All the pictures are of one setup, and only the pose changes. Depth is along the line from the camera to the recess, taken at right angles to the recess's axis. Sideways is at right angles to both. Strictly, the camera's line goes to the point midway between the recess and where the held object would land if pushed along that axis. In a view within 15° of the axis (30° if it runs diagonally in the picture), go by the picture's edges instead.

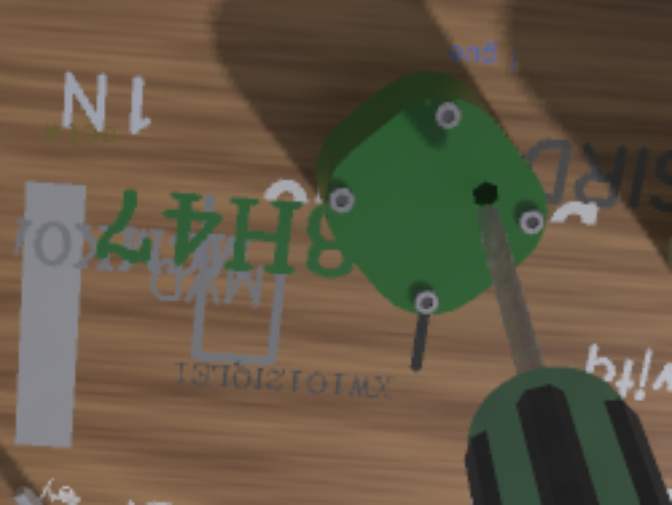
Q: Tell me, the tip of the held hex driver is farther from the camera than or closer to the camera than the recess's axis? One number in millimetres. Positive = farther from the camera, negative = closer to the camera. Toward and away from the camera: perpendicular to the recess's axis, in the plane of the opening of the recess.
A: 0
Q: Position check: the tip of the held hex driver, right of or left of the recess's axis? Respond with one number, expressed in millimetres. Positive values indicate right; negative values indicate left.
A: -1
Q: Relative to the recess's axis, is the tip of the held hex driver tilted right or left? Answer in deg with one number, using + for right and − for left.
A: 5
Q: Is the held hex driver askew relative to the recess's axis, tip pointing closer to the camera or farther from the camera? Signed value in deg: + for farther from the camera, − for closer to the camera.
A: -1
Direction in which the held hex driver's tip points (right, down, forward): [0.05, -0.48, 0.88]

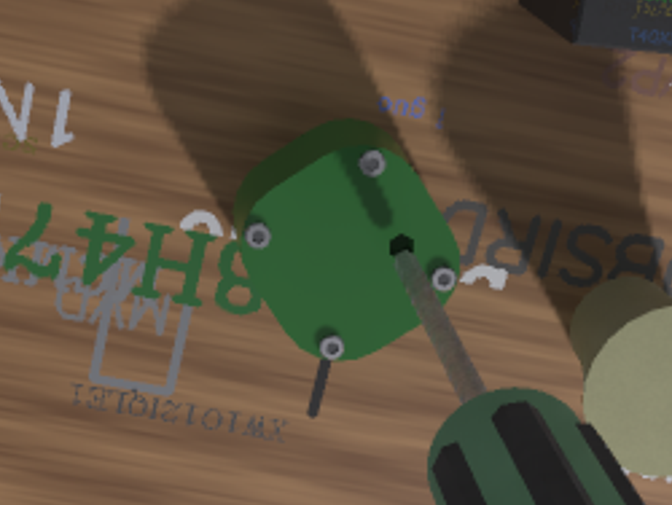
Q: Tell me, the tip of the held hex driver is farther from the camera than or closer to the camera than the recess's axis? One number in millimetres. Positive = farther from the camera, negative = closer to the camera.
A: 1
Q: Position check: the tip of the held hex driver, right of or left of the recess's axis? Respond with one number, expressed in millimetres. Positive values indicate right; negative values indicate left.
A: -1
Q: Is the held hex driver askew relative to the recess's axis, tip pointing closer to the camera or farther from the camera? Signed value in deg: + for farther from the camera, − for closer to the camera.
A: -1
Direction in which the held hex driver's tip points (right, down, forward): [-0.05, -0.42, 0.90]

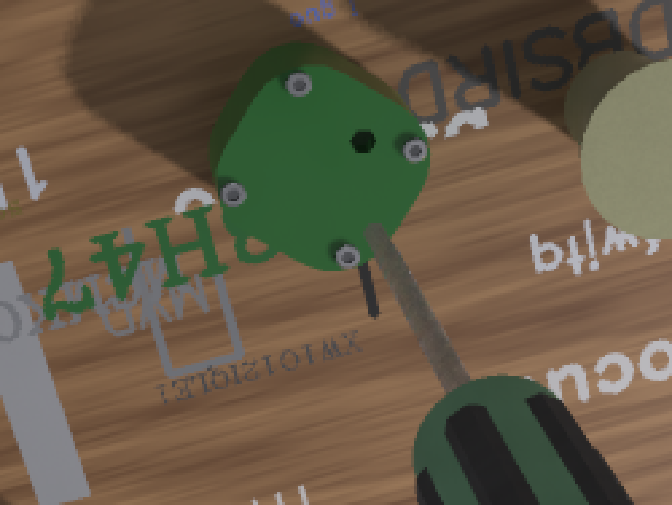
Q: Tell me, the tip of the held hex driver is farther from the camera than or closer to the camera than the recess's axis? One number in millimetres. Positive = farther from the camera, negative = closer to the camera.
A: 8
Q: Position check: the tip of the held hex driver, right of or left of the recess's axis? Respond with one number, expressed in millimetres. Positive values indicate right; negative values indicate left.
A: -6
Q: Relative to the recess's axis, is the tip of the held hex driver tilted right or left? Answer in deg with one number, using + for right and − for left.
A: -1
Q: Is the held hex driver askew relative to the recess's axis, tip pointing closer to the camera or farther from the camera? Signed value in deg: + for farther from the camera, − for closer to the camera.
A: -3
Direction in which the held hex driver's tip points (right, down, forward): [-0.09, -0.46, 0.88]

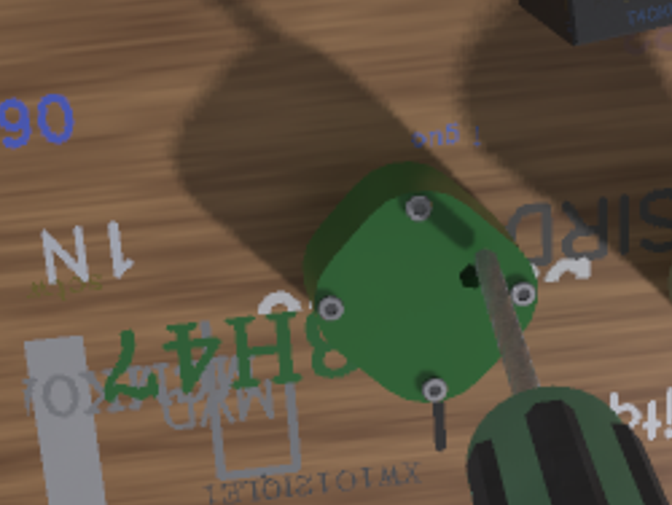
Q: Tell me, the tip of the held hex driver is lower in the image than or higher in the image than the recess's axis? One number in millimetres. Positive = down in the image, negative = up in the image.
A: -4
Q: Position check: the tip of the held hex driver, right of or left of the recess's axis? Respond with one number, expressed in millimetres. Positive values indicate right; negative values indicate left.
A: 1
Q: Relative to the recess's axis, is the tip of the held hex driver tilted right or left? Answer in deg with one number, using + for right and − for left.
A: 6
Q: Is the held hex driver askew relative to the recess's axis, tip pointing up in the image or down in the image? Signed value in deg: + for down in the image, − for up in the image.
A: -1
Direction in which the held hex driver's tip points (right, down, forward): [0.05, -0.42, 0.90]

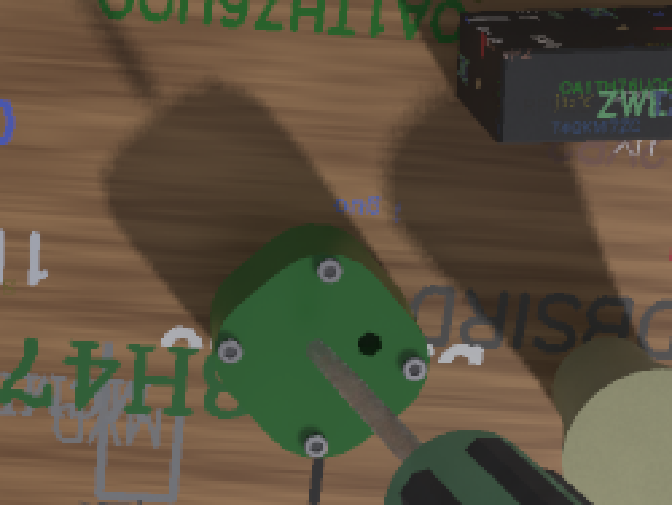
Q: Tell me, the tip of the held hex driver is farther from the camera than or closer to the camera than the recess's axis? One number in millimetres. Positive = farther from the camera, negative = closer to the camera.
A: -6
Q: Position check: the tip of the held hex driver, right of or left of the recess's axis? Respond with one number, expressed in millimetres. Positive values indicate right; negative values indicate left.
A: -9
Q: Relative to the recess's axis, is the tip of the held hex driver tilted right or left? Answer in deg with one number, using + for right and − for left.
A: -9
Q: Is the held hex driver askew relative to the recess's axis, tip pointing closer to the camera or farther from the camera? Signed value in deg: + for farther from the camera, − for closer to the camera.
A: 2
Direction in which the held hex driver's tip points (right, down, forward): [-0.17, -0.31, 0.94]
